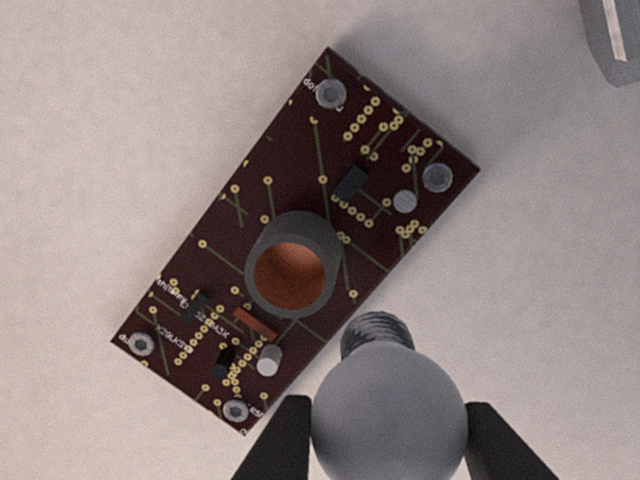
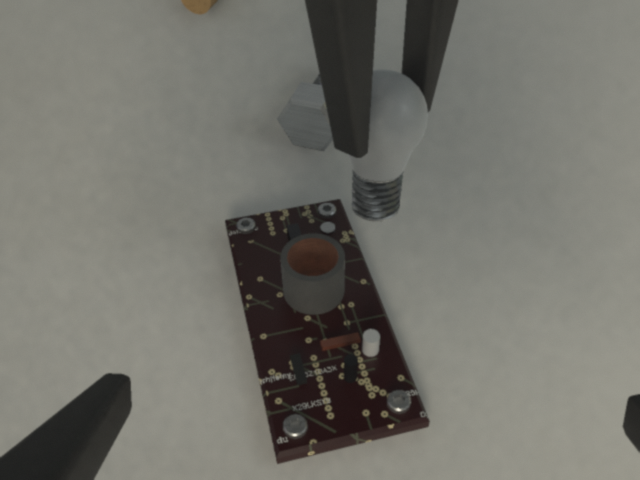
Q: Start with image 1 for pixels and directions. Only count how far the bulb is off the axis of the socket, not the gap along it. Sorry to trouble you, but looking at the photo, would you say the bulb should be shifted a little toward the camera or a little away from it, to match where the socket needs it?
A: toward
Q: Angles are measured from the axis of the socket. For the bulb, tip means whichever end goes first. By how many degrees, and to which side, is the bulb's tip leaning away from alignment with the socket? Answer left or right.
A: 4.8 degrees, left
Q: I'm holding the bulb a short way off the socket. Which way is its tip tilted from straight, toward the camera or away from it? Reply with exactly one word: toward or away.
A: away
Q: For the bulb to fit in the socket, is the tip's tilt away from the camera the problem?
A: Yes
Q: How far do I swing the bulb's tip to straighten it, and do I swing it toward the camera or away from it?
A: 4.9°, toward the camera
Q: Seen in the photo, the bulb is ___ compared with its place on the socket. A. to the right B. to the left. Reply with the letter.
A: A
